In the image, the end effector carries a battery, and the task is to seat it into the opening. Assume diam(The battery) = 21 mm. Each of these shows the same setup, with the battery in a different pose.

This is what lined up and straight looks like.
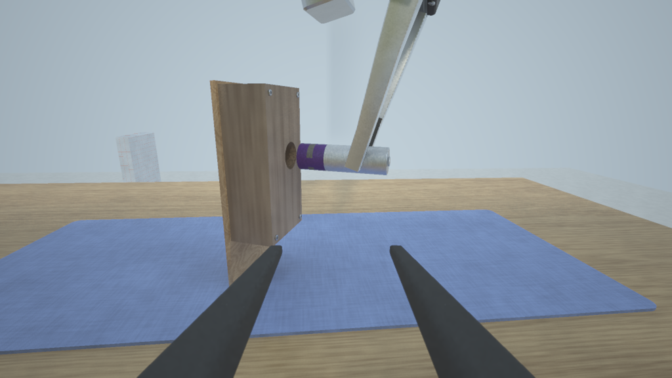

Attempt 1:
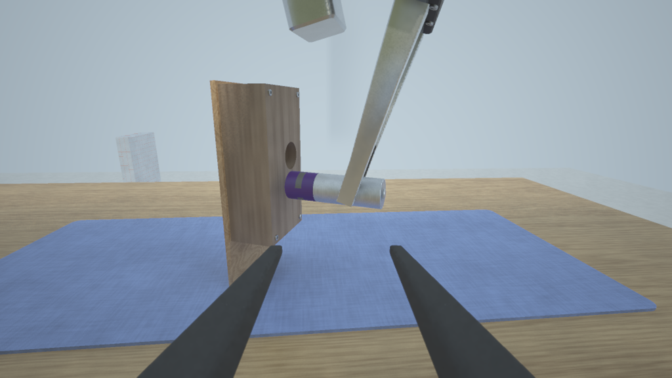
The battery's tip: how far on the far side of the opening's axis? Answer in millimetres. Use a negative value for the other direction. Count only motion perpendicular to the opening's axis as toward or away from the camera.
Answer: -18

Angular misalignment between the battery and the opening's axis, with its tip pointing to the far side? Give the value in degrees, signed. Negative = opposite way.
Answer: 3

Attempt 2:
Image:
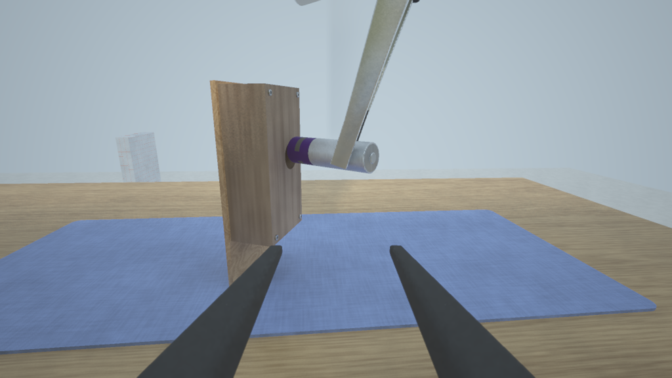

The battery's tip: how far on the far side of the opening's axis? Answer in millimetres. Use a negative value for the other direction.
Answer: -3

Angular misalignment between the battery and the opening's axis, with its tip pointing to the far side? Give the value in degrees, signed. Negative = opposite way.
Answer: 21

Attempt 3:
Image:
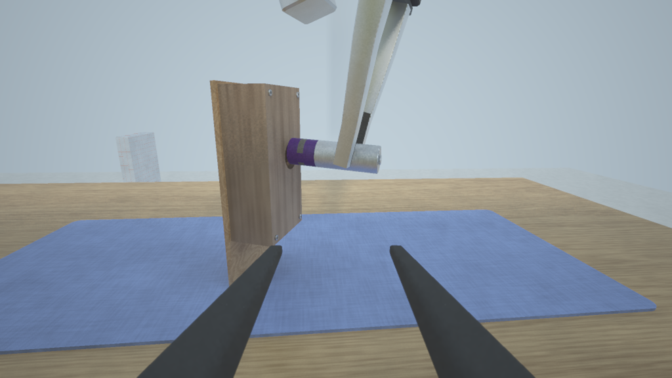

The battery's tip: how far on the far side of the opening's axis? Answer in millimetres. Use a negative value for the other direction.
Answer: -5

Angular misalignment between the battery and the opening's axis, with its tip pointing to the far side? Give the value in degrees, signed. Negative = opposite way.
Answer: -1

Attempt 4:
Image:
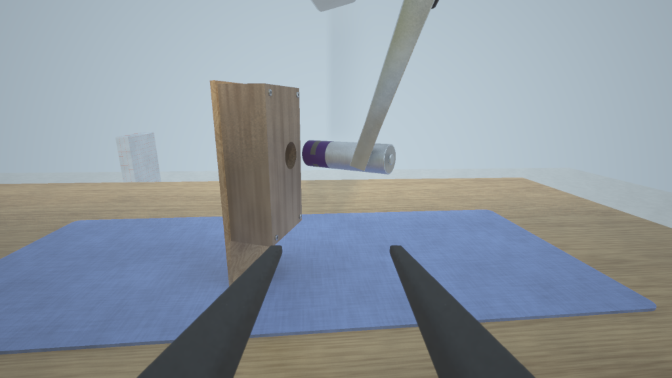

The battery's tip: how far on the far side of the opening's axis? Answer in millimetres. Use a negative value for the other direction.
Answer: 3

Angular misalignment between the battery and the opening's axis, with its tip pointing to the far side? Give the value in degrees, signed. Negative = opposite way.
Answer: 17

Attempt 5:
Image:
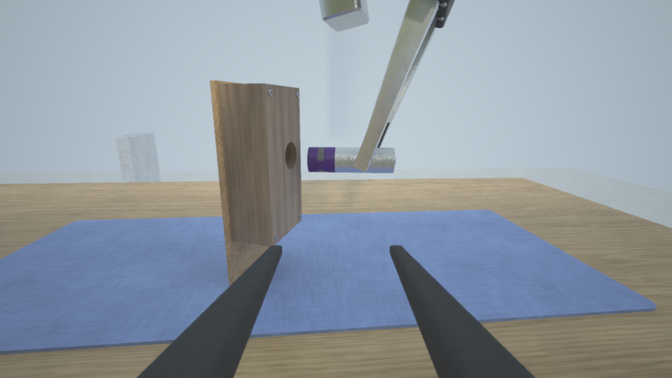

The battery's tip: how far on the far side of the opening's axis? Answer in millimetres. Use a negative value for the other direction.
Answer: 9

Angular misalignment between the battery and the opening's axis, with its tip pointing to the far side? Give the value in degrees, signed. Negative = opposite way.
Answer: -11

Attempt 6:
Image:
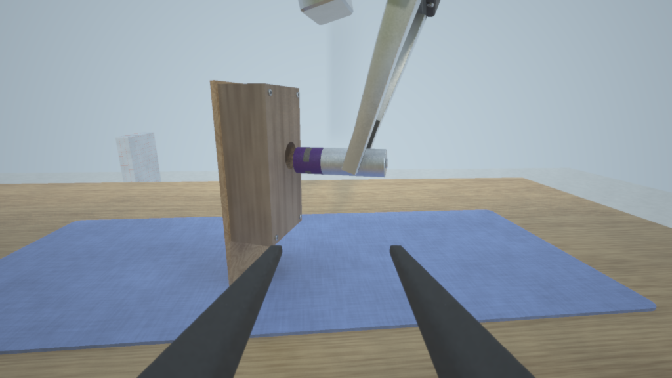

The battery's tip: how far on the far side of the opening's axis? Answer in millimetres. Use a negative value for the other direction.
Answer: -4

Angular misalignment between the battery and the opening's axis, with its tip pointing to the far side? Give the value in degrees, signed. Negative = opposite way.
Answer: -1

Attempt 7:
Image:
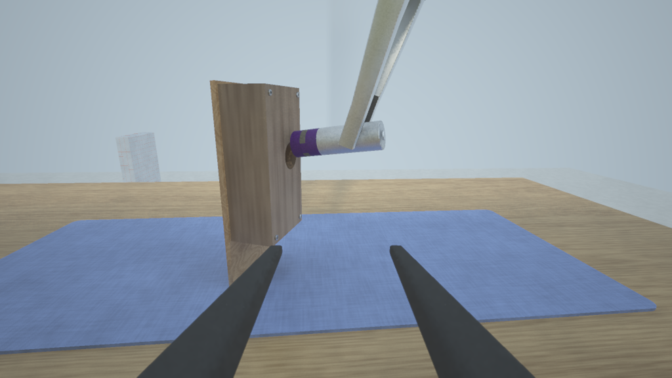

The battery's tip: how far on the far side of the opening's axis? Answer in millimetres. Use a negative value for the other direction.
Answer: -3

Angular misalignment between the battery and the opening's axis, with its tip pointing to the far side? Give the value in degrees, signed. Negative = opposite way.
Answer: 6
